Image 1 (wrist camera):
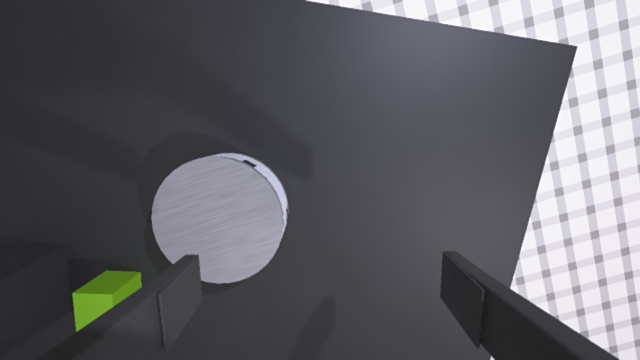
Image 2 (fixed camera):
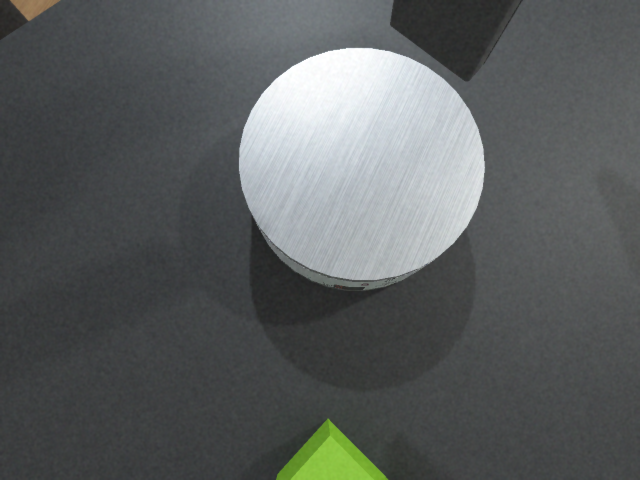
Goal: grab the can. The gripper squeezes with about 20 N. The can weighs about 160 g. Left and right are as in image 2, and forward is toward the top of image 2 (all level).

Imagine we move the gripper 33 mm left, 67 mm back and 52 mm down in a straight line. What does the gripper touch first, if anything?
Nothing
